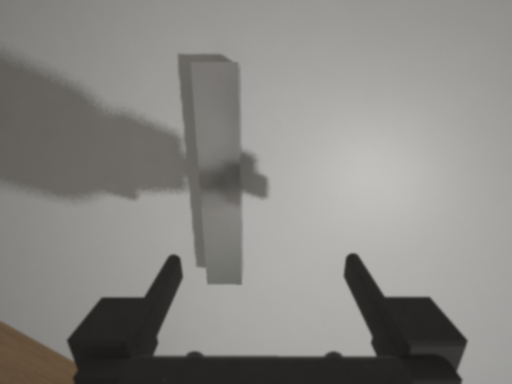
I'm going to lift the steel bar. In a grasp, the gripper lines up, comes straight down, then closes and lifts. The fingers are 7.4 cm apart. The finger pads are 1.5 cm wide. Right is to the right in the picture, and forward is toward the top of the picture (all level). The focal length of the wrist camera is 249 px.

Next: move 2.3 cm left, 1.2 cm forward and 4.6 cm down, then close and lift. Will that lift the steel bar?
No
